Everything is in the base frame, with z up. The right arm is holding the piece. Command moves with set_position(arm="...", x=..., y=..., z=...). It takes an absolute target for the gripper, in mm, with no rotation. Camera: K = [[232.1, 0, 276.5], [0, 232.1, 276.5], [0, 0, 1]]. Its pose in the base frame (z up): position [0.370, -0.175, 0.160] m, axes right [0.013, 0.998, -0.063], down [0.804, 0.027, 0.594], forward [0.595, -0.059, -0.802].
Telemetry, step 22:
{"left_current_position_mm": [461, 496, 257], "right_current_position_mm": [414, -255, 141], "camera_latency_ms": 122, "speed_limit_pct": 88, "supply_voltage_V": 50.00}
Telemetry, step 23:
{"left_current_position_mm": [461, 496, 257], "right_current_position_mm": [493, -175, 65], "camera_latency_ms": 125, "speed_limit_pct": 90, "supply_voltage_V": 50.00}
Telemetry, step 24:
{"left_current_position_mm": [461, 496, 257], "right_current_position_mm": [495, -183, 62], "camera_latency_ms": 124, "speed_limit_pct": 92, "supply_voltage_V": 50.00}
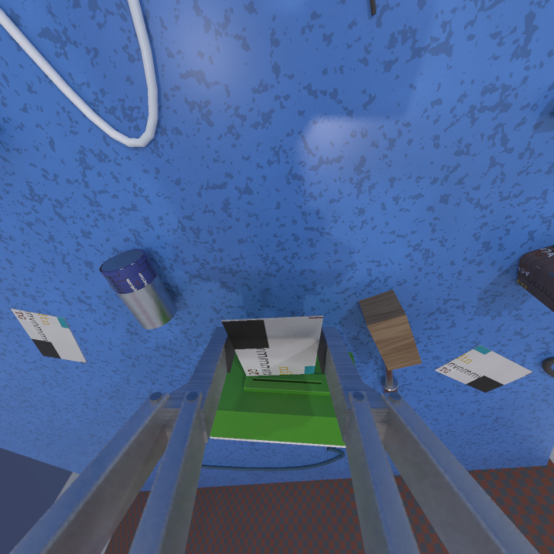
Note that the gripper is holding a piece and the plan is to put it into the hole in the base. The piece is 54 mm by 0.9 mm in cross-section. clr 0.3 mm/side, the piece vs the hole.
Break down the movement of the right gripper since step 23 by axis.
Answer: [2, -8, -3]

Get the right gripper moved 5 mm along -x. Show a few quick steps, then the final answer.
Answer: Now at [495, -183, 62]
Move by [-5, 0, 0]
x: 495 - 5 = 490
y: -183 + 0 = -183
z: 62 + 0 = 62
So: set_position(arm="right", x=490, y=-183, z=62)

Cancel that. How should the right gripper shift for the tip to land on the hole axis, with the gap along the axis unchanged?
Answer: set_position(arm="right", x=495, y=-177, z=65)
